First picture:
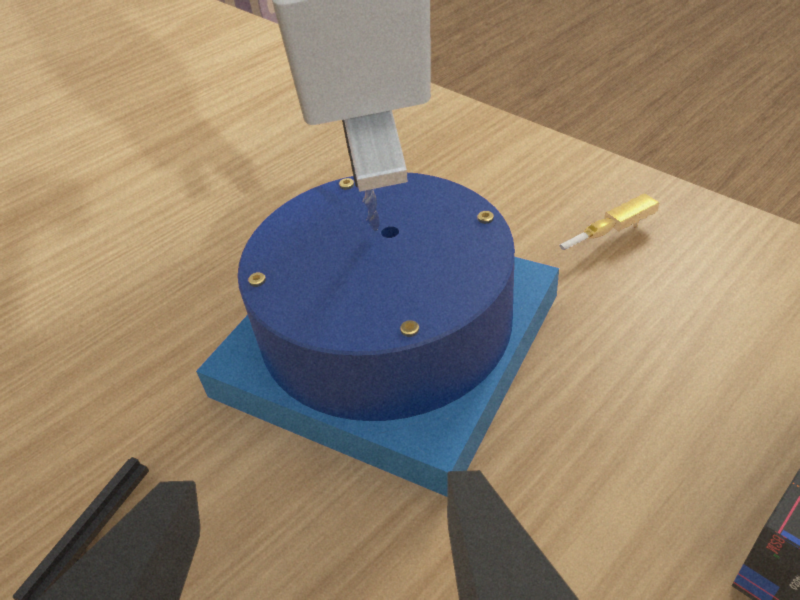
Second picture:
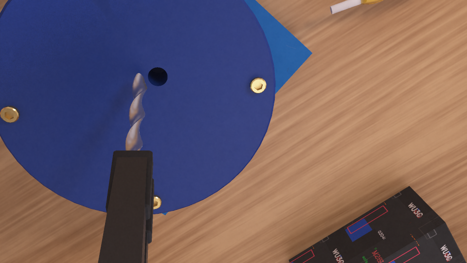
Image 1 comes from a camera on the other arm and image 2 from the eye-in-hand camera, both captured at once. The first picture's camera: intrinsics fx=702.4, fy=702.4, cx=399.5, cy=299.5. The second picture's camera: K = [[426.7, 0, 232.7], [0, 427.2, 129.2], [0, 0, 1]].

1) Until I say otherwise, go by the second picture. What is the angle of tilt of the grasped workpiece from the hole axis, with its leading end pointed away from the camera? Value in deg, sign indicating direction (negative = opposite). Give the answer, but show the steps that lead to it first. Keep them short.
Leading end at [140, 78]
30 mm back along its center line: [134, 136]
If it were straight, that would be at [135, 107]
The difference has a component of 32.1 px away from the camera
At about 2.85 px/mm, that's 32.1 / 2.85 = 11.3 mm
Its tail end leans asin(11.3 / 30) = 22° that way, so its leading end points towards the camera
So: -22
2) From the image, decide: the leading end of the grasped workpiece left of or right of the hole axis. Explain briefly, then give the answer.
Leading end at [140, 78], hole at [157, 76]
Gap along the axis ≈ 4.3 mm
Pushed straight in, it lands at [141, 75]
Its miss has a component of 16.7 px left
Scale that way ≈ 2.62 px/mm
Offset = 16.7 / 2.62 = 6.4 mm
So: left
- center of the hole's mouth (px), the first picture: [390, 232]
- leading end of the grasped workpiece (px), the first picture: [373, 226]
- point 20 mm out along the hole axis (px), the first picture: [385, 192]
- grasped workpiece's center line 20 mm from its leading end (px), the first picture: [369, 199]
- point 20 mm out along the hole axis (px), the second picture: [157, 93]
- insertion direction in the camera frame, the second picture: [-0.15, -0.41, 0.90]
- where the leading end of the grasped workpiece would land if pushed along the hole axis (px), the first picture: [374, 234]
